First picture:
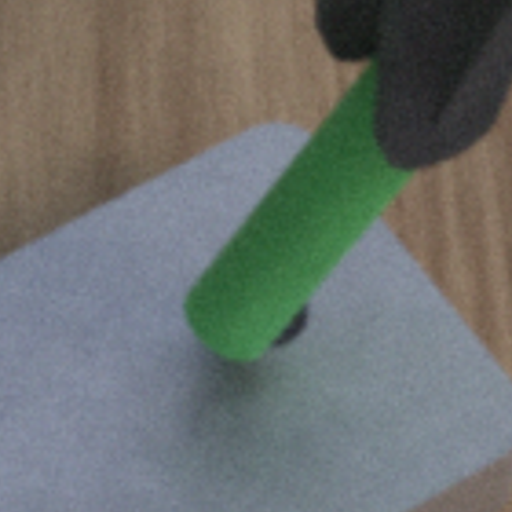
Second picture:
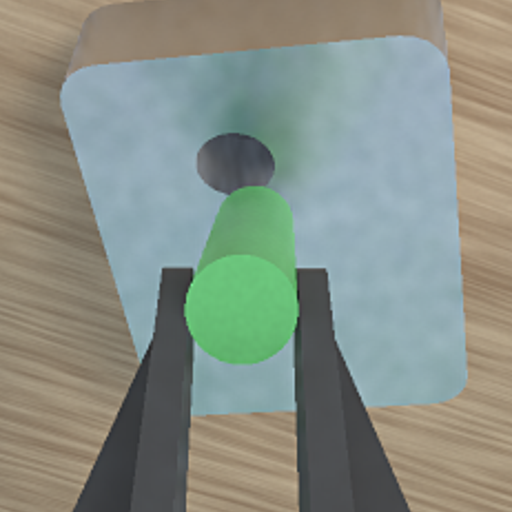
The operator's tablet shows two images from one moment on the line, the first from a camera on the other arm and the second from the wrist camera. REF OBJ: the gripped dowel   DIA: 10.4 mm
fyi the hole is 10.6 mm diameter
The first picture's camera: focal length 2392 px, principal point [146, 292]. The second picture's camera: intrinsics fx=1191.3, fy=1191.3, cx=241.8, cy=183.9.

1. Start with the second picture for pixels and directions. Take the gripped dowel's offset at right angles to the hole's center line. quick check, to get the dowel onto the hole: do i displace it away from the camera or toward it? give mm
toward the camera, 5.3 mm
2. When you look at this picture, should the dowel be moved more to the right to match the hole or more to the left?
left
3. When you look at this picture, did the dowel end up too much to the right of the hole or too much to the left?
right
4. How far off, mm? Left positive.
-3.5 mm
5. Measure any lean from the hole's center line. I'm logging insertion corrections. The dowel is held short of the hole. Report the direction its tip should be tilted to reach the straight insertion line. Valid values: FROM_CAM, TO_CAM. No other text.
TO_CAM
